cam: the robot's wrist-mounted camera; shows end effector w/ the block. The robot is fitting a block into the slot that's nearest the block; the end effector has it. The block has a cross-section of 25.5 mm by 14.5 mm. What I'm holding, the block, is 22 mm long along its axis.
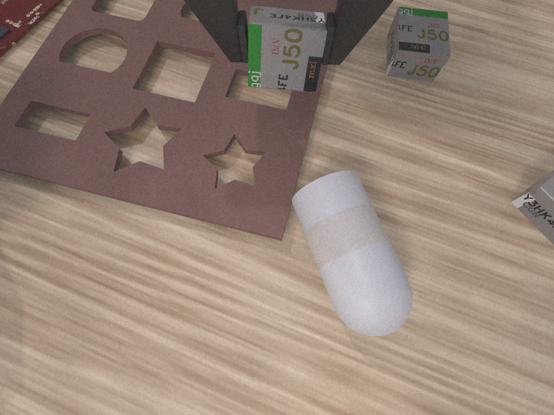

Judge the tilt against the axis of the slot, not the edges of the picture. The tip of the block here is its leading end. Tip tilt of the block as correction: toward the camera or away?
As correction, the tip should be tilted 17.7° away from the camera.
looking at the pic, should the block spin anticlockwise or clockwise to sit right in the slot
clockwise
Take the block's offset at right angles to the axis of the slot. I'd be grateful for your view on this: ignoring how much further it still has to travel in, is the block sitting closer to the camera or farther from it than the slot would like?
closer
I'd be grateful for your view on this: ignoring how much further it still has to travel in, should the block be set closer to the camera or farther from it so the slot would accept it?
farther
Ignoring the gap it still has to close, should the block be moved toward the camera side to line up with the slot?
No
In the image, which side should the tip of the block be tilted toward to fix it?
Right
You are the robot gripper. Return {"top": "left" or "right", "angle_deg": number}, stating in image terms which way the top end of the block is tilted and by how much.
{"top": "right", "angle_deg": 4.9}
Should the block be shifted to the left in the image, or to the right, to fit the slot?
It should be shifted to the left.
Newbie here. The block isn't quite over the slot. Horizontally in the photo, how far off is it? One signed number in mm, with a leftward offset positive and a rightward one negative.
-9 mm
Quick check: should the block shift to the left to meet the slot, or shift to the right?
It should shift to the left.
